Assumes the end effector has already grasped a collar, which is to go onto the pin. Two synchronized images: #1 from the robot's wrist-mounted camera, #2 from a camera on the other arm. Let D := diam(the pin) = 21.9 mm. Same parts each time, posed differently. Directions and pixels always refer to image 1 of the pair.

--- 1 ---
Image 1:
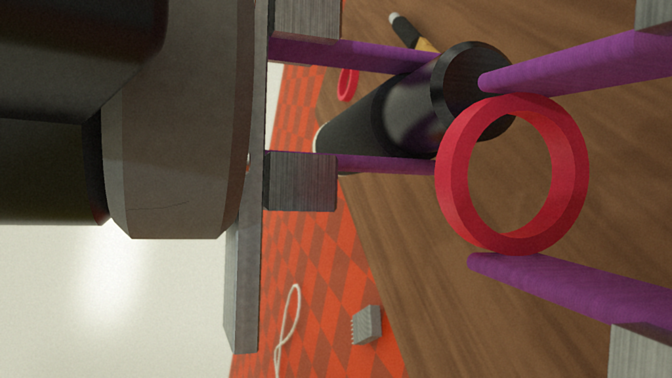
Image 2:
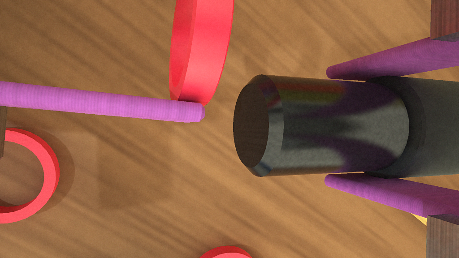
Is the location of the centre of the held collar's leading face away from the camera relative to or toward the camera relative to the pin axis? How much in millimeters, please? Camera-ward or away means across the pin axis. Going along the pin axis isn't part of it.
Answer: 5.4 mm toward
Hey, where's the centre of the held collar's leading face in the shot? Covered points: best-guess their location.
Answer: (502, 173)
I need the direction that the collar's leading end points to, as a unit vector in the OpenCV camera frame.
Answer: [-0.29, -0.06, 0.96]

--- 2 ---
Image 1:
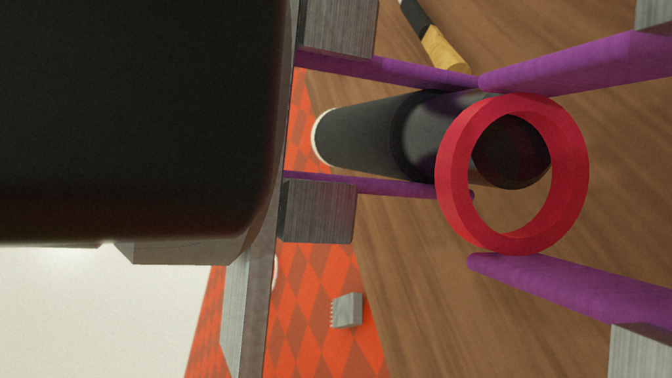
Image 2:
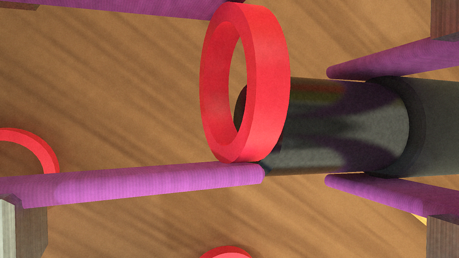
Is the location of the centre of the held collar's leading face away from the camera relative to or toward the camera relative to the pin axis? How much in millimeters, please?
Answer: 5.5 mm toward
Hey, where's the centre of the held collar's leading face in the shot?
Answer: (502, 173)
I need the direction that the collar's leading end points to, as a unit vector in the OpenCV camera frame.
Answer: [-0.29, -0.06, 0.96]

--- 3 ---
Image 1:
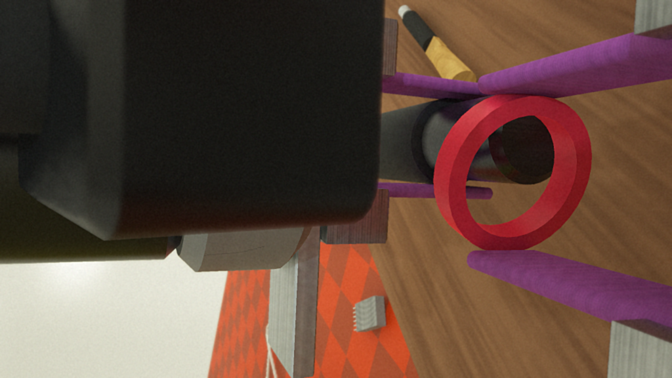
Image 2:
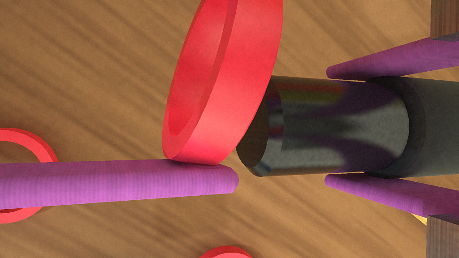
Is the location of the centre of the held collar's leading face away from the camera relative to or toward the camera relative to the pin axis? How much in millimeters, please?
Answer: 16.4 mm toward
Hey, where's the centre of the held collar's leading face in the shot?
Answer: (503, 169)
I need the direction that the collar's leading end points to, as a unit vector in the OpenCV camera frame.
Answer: [-0.27, -0.32, 0.91]

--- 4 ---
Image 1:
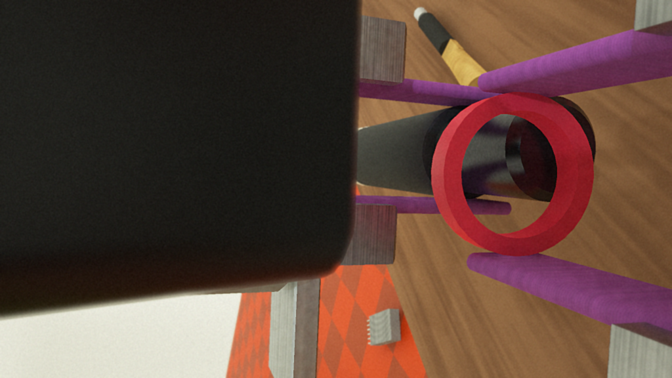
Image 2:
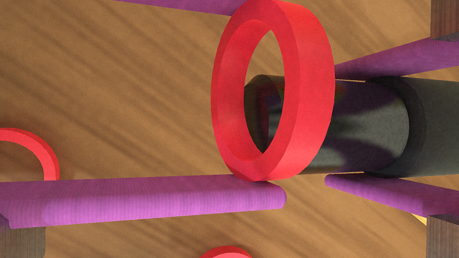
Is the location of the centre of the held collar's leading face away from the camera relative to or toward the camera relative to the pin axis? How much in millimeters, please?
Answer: 13.3 mm toward
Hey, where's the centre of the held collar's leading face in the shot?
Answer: (503, 174)
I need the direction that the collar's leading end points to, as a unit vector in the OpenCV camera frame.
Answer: [-0.18, -0.04, 0.98]

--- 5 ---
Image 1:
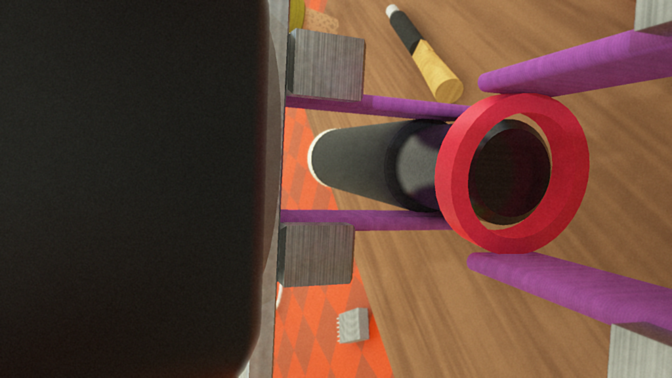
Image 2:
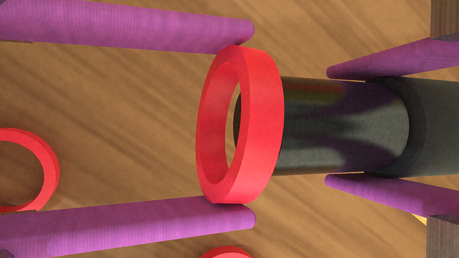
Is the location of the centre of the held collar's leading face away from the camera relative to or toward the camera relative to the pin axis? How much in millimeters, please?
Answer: 4.7 mm toward
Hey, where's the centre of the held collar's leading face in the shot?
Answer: (502, 171)
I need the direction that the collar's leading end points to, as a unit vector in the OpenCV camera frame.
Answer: [-0.30, -0.18, 0.94]
